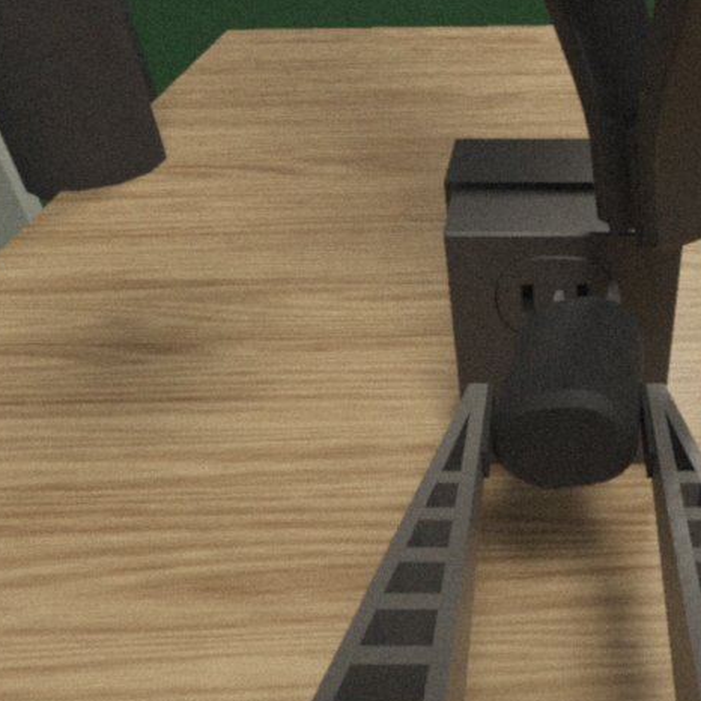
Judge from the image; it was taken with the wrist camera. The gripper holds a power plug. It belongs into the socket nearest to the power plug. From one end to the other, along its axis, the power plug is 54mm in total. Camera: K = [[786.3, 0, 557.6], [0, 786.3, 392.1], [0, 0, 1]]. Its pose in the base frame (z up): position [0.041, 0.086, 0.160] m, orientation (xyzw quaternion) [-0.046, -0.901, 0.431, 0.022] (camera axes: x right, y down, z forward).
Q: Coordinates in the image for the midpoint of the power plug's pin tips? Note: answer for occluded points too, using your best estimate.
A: [588, 296]
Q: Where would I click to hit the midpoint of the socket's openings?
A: [554, 298]
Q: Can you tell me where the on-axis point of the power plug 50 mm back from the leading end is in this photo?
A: [563, 433]
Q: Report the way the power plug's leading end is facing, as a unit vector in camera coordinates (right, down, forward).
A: [0.12, -0.59, 0.80]
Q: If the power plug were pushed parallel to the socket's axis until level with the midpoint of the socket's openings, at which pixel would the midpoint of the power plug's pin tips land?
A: [588, 293]
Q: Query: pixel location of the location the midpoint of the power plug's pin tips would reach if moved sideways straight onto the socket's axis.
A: [554, 302]
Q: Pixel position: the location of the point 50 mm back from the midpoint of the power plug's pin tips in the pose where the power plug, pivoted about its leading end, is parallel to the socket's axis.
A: [597, 444]
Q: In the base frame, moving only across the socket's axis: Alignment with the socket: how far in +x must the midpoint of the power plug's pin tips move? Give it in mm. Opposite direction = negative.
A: 7.8
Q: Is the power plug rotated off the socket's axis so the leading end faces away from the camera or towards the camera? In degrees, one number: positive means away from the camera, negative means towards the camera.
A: 3
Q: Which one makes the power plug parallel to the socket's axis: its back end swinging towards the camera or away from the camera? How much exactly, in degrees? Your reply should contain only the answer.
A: Away, 3°
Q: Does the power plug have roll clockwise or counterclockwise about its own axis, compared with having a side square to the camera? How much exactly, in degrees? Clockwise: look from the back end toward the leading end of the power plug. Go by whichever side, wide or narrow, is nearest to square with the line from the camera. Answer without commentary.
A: Counterclockwise, 22°
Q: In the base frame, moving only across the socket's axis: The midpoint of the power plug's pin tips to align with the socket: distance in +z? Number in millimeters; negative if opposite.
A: -1.4
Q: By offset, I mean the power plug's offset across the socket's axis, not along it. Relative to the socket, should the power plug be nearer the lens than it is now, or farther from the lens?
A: Farther
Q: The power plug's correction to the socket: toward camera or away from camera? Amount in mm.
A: Away from camera, 1.1 mm.
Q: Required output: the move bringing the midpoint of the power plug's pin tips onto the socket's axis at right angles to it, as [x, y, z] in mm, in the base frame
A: [7.8, -0.8, -1.4]
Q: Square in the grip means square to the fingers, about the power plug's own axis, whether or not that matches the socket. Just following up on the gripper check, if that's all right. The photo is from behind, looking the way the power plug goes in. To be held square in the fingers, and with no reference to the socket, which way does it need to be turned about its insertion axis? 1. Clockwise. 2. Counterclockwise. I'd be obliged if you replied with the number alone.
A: 1
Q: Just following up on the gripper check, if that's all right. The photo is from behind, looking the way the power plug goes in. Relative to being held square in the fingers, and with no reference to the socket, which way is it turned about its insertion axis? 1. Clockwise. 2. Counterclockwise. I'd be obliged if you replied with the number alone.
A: 2
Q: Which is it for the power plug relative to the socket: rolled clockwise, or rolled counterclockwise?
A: Counterclockwise
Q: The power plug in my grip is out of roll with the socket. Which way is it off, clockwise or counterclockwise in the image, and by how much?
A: Counterclockwise, by 15°.
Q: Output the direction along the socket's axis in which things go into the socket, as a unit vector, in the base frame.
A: [-0.10, -0.99, 0.00]
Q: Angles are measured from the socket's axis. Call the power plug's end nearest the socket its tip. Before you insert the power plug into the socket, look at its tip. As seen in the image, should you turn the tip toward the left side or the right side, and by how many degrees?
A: The left side, 7 degrees
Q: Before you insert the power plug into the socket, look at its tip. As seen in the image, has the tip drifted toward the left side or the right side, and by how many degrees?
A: The right side, 7 degrees
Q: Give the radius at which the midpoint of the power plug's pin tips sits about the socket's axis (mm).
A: 8.0 mm
